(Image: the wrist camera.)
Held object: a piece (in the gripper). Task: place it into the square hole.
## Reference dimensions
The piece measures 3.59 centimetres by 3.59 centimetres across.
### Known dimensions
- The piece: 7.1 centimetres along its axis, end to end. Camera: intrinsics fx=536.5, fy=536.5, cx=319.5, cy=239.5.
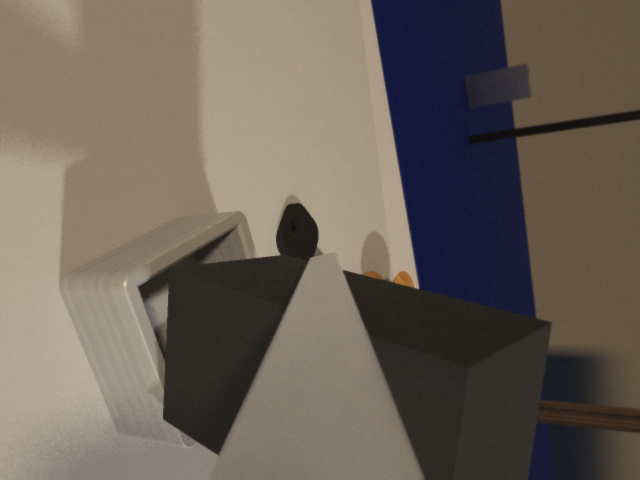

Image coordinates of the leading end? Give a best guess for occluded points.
(227, 330)

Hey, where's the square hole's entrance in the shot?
(217, 320)

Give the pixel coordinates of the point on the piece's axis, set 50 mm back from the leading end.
(395, 399)

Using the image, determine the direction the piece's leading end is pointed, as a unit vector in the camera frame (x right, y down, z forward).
[-0.76, -0.16, 0.63]

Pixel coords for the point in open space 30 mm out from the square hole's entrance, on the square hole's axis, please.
(314, 323)

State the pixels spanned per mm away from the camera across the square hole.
2.5

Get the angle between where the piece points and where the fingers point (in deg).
49°

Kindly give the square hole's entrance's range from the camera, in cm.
14.7 cm

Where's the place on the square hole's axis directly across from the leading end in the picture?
(238, 321)

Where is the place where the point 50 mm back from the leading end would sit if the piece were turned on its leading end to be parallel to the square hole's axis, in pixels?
(416, 337)

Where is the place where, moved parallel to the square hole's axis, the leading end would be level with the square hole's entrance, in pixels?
(206, 329)

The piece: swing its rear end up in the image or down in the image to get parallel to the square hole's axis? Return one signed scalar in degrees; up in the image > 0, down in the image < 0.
14

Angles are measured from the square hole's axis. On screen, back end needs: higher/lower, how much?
Higher, 14°

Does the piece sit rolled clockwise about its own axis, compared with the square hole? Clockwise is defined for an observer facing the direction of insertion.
Yes

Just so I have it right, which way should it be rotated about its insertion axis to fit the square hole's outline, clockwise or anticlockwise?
Anticlockwise

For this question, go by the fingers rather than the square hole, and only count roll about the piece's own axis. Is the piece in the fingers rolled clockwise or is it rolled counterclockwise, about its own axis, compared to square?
Clockwise

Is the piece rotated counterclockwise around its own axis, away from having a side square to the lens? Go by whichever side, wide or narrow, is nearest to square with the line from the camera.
Yes

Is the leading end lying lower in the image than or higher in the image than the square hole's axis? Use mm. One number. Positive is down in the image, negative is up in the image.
2.5

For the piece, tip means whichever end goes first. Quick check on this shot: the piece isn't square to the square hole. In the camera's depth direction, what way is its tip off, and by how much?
Away from the camera, 8°

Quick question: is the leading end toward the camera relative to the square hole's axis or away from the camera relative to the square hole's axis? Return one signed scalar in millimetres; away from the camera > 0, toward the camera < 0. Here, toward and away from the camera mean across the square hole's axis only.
-4.2

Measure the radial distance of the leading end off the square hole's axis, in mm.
4.9 mm
